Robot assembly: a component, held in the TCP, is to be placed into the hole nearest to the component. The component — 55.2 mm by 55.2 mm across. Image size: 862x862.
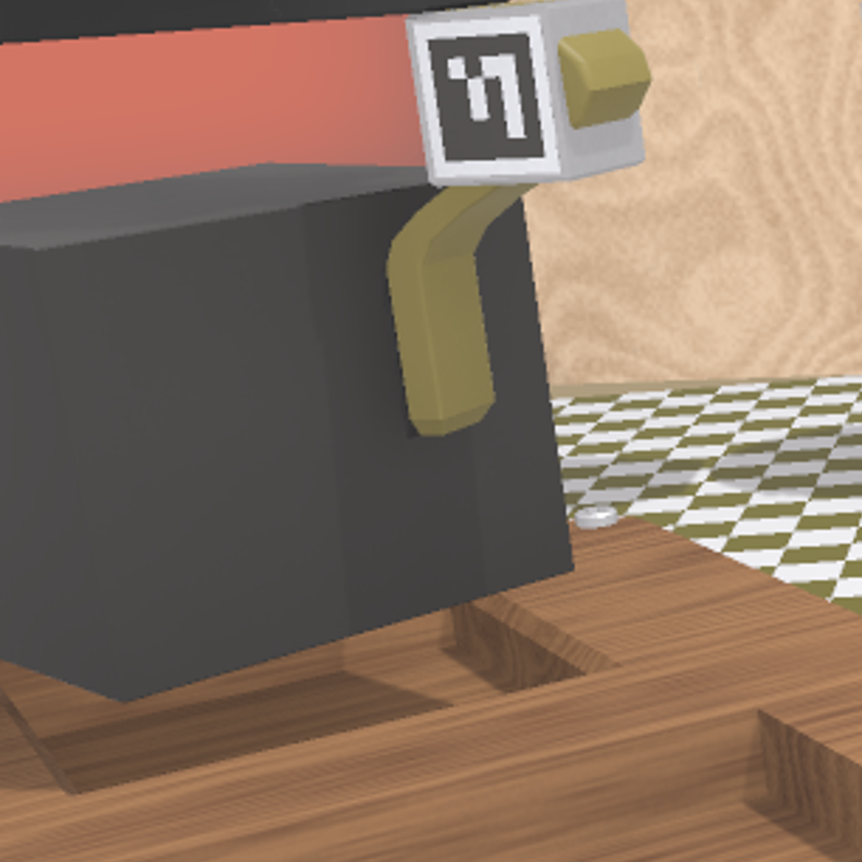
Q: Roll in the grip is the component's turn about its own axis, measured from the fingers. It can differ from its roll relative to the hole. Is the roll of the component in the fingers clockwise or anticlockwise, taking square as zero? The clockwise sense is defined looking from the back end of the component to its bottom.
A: clockwise

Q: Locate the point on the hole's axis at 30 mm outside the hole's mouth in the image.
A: [243, 415]

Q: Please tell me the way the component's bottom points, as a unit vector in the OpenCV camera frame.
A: [0.08, 0.96, 0.28]

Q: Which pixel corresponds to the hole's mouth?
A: [287, 667]

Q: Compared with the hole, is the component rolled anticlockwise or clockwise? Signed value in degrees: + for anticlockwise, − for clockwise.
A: 15

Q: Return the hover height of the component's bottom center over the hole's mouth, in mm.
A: 9.1 mm

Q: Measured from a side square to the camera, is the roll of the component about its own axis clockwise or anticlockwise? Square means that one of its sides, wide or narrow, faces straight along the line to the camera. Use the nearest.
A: anticlockwise

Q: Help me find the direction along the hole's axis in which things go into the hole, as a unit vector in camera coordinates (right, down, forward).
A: [0.08, 0.96, 0.28]

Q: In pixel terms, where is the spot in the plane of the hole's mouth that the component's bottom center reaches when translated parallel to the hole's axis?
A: [252, 674]
